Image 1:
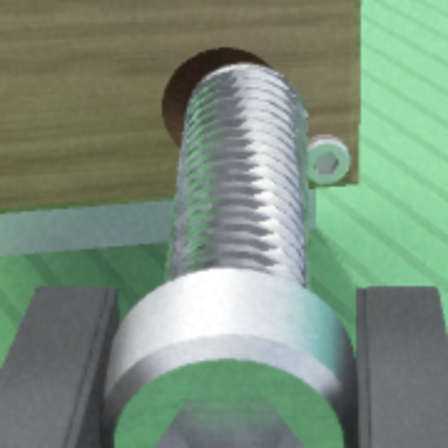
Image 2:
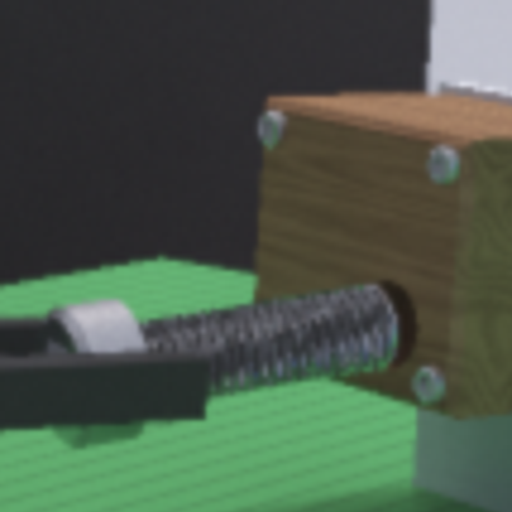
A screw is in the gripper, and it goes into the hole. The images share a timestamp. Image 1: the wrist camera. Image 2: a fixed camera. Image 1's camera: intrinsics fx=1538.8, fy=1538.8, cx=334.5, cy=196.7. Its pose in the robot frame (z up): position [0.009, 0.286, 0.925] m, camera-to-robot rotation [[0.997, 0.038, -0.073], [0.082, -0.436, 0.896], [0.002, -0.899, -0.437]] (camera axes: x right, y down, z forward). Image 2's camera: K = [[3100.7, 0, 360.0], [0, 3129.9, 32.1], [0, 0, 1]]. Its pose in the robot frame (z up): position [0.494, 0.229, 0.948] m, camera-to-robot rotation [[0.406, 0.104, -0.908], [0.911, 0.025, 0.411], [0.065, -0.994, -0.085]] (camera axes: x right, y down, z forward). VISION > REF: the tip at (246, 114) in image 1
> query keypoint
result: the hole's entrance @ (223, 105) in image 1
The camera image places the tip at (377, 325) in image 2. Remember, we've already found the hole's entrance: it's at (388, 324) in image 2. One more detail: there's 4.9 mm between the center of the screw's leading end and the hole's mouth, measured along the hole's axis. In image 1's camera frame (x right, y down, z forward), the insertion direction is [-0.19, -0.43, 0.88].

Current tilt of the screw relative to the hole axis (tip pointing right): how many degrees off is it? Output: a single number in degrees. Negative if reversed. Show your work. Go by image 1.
Tip at (246, 114)
50 mm back along its center line: (234, 354)
If it were straight, that would be at (314, 304)
The difference has a component of 92.9 px left
At about 9.88 px/mm, that's 92.9 / 9.88 = 9.4 mm
Its tail end leans asin(9.4 / 50) = 11° that way, so its tip points right
So: 11

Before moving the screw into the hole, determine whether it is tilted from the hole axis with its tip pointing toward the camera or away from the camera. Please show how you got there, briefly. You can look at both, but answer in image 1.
Tip at (246, 114)
50 mm back along its center line: (234, 354)
If it were straight, that would be at (314, 304)
The difference has a component of 26.0 px away from the camera
At about 8.4 px/mm, that's 26.0 / 8.4 = 3.1 mm
Its tail end leans asin(3.1 / 50) = 4° that way, so its tip points toward the camera
So: Toward
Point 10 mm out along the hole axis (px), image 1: (233, 135)
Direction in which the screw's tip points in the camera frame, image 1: [-0.02, -0.53, 0.84]
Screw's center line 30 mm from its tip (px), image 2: (233, 350)
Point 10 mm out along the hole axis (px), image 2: (347, 328)
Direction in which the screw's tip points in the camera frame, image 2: [0.86, -0.10, 0.49]
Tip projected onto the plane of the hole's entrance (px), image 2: (397, 324)
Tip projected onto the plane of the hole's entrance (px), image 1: (241, 100)
